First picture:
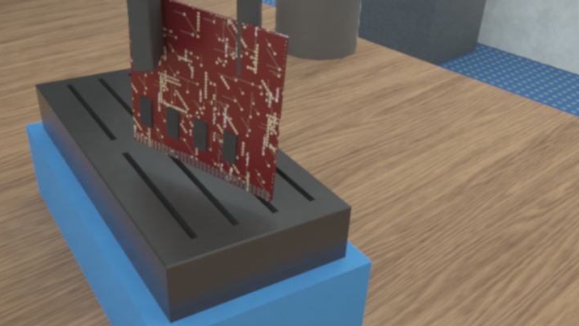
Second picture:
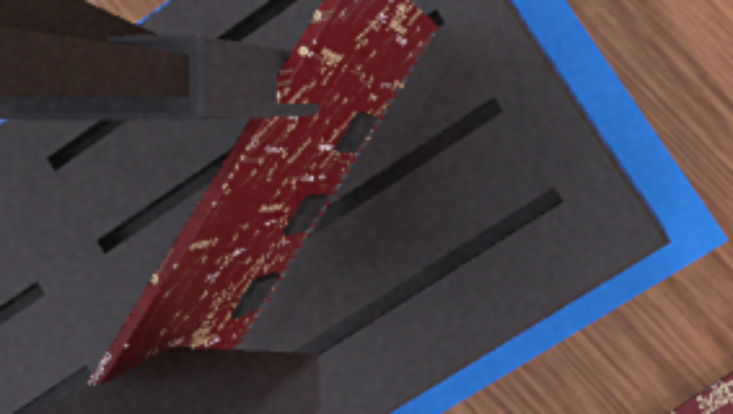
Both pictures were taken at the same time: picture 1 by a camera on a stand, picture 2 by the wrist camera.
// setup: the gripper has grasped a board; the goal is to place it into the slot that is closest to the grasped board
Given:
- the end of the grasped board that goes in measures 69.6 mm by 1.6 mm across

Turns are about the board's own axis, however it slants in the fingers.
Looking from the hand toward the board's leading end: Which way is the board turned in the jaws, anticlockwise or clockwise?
Clockwise
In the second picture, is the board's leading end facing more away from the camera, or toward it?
Away
